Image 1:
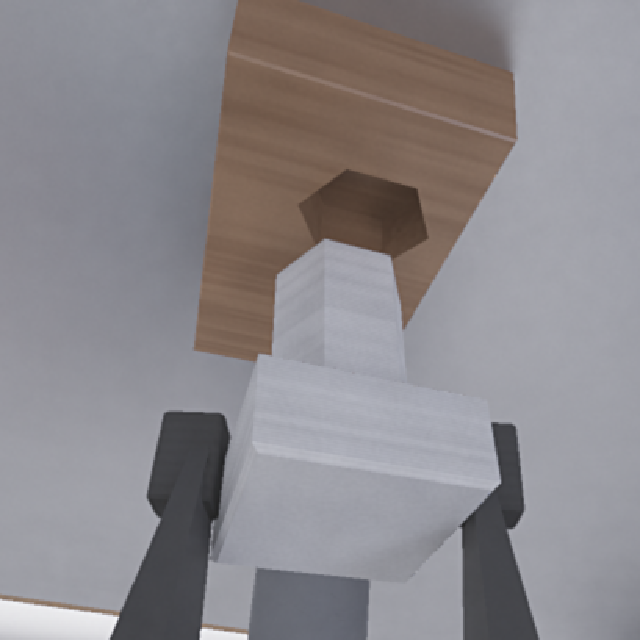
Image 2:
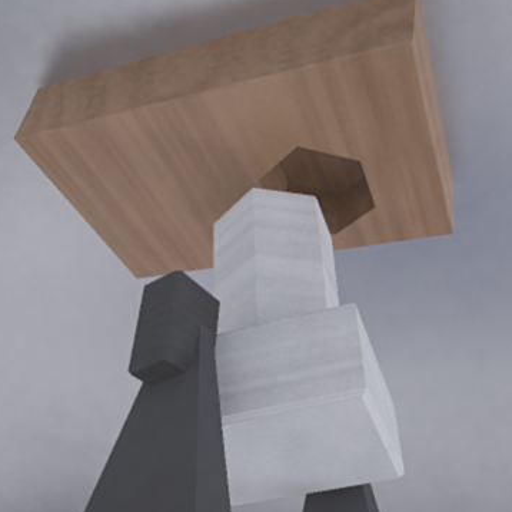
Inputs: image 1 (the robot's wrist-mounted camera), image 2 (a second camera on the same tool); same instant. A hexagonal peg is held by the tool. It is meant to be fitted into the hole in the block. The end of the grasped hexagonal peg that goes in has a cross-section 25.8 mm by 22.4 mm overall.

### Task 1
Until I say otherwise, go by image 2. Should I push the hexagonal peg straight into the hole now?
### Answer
No. Swing the hexagonal peg's back end 10 degrees left and 3 degrees away from the camera, pivoting on its tip. Turn it 3 degrees counterclockwise, as seen from its back end. Shift the hexagonal peg 8.4 mm right and 1.8 mm toward the camera. Then push it straight in.
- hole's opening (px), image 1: [364, 222]
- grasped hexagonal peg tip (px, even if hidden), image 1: [340, 286]
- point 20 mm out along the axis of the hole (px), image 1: [359, 304]
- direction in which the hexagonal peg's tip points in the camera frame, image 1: [-0.05, -0.83, 0.56]
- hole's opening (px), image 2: [317, 193]
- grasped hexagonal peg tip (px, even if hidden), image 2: [273, 227]
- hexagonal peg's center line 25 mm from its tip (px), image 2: [278, 320]
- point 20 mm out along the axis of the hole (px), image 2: [307, 263]
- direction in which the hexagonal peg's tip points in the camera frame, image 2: [-0.07, -0.86, 0.50]
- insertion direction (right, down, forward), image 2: [0.11, -0.87, 0.48]
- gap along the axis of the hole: 10.2 mm
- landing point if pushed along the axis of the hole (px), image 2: [280, 192]
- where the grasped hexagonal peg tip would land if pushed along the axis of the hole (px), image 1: [343, 246]

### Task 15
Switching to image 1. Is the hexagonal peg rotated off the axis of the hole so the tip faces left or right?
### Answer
left

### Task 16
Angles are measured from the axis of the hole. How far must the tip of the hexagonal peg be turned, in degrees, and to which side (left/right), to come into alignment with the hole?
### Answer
4 degrees, right
